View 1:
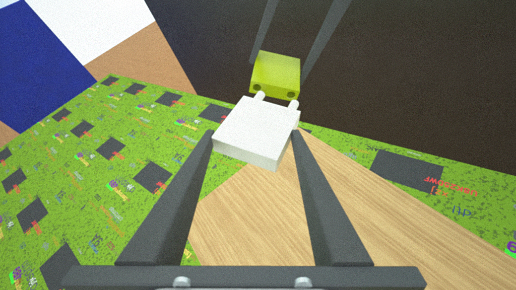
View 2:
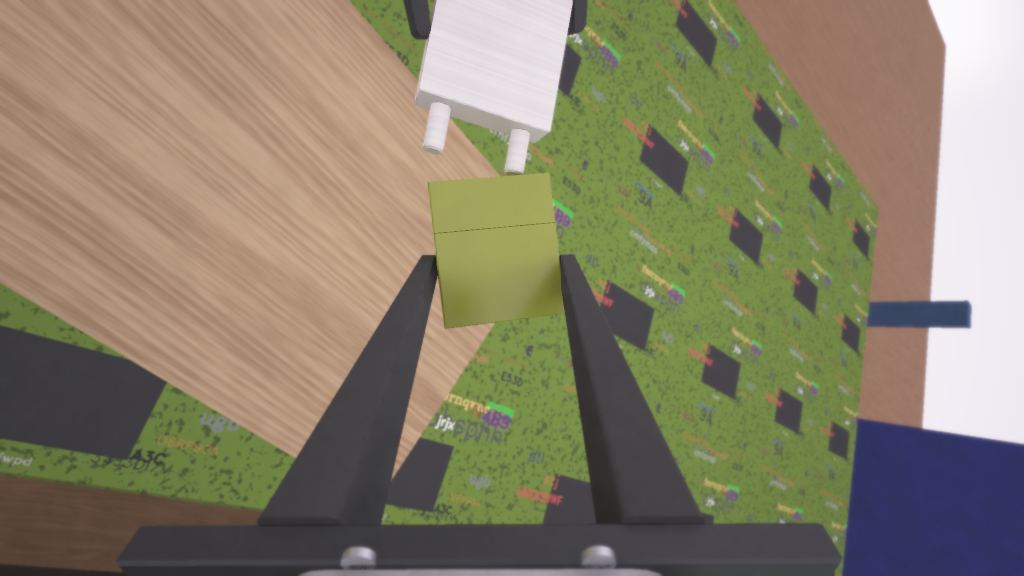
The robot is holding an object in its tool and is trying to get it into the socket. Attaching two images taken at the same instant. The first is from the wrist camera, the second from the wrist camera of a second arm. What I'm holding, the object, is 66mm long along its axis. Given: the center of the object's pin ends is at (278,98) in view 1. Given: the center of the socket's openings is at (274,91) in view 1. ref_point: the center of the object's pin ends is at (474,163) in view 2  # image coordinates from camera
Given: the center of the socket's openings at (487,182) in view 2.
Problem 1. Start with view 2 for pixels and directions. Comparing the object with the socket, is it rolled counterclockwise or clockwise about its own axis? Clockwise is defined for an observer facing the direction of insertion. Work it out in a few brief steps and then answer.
Across its tip, its midline runs from (422,148) to (521,176)
Matched to the socket, that would run from (422,151) to (524,174)
So it's rolled about 10° counterclockwise
So: Counterclockwise
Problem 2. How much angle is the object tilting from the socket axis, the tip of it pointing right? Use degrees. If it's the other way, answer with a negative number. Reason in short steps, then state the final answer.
Tip at (474,163)
50 mm back along its center line: (499,26)
If it were straight, that would be at (457,21)
The difference has a component of 41.5 px right
At about 2.86 px/mm, that's 41.5 / 2.86 = 14.5 mm
Its tail end leans asin(14.5 / 50) = 17° that way, so its tip points left
So: -17
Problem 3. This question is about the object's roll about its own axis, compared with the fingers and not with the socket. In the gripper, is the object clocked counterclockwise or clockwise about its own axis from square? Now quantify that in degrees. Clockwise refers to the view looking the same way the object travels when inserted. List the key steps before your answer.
Across its tip, its midline runs from (422,148) to (521,176)
Square in the fingers, that would run from (423,148) to (521,177)
So it's rolled about 1° clockwise
So: Clockwise, 1°
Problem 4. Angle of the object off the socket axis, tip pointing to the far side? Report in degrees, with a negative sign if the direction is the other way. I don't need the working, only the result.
-2
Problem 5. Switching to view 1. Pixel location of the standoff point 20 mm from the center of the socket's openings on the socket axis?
(272,108)
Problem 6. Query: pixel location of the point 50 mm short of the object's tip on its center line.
(253,139)
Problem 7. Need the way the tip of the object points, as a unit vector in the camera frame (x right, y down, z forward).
[0.40, -0.69, 0.61]
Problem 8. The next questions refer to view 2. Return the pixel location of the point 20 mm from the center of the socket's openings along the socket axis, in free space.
(481,125)
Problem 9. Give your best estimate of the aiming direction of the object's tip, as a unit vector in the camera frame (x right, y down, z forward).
[-0.17, 0.98, -0.07]
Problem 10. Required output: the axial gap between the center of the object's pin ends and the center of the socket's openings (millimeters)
6.9 mm
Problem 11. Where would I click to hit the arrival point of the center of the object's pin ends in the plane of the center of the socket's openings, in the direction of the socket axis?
(476,183)
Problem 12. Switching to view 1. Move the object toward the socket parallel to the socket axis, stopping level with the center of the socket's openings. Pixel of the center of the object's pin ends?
(278,92)
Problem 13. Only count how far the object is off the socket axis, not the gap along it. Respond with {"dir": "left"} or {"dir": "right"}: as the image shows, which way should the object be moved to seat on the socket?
{"dir": "left"}
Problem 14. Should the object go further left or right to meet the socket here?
left
